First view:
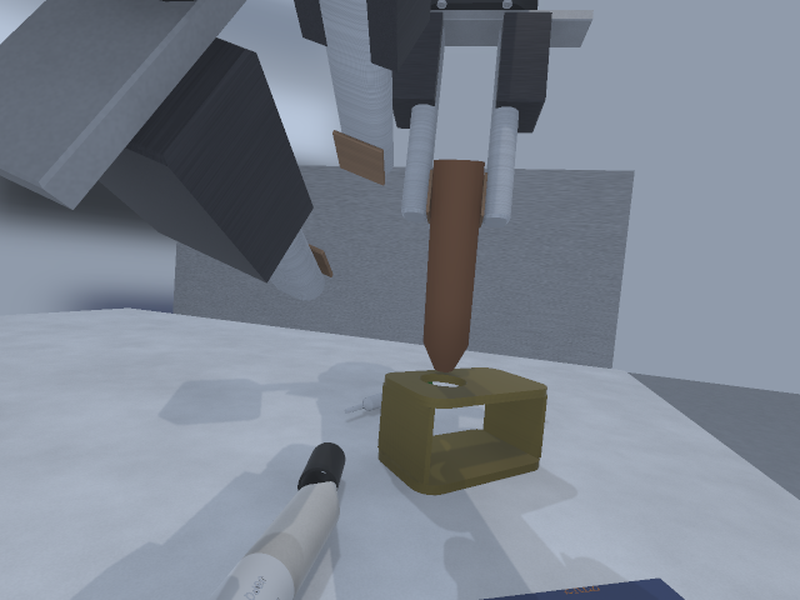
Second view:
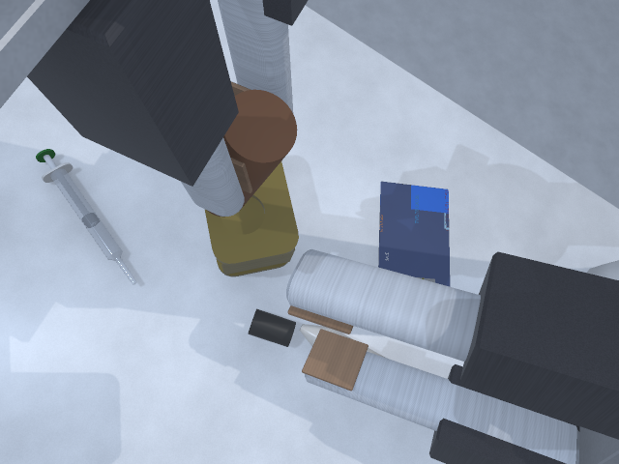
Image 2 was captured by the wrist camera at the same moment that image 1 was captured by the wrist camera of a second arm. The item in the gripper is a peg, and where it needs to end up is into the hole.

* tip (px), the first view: (443, 367)
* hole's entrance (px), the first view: (443, 379)
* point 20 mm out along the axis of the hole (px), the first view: (446, 344)
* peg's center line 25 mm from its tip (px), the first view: (446, 327)
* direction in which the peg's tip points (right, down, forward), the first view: [-0.04, 0.96, 0.27]
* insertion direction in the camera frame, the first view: [-0.08, 0.99, 0.06]
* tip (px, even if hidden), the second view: (219, 200)
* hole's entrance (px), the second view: (243, 213)
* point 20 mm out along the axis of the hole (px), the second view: (242, 202)
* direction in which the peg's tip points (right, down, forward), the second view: [-0.32, 0.14, 0.94]
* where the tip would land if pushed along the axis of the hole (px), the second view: (219, 202)
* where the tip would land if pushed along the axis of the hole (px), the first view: (443, 373)
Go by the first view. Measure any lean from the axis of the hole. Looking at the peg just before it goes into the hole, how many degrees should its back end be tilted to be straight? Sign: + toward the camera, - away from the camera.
-12°
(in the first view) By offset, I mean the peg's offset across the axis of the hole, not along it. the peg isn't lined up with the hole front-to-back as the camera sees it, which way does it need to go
forward, toward the camera
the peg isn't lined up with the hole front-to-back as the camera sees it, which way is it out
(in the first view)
back, away from the camera
